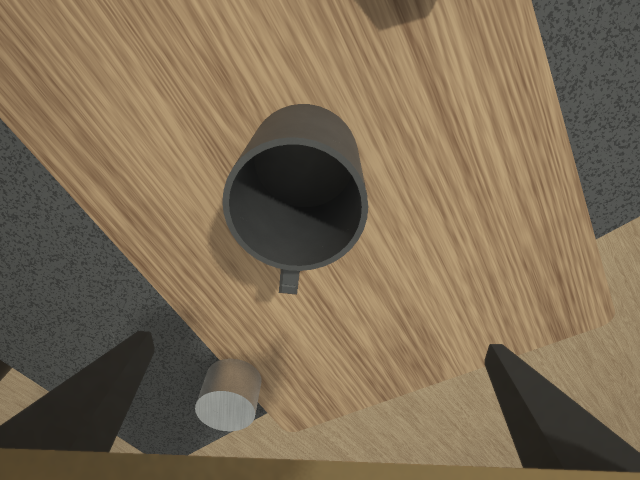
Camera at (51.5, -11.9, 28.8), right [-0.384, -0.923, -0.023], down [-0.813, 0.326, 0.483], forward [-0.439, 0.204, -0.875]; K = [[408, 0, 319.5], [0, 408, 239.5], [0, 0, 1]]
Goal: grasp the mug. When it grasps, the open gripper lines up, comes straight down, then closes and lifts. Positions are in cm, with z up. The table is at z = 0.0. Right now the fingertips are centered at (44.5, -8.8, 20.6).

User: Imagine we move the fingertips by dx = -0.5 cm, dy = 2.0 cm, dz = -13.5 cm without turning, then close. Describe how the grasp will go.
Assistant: It's held firmly, and lifts cleanly.

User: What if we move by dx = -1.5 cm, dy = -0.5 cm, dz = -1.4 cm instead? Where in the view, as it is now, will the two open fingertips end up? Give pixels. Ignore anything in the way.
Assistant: (210, 340) and (497, 350)

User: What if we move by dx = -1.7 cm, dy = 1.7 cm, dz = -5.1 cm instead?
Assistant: (189, 294) and (409, 302)

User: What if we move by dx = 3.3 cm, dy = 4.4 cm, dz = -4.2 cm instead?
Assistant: (38, 224) and (296, 233)

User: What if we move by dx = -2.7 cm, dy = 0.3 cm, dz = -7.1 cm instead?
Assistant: (242, 274) and (440, 281)

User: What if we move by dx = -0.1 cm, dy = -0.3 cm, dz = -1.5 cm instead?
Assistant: (181, 304) and (481, 315)

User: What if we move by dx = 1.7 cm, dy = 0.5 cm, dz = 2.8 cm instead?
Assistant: (26, 388) and (490, 405)

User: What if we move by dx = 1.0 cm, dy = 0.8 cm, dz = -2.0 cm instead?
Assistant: (137, 279) and (430, 290)

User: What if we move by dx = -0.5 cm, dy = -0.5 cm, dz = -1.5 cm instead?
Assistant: (194, 313) and (490, 324)
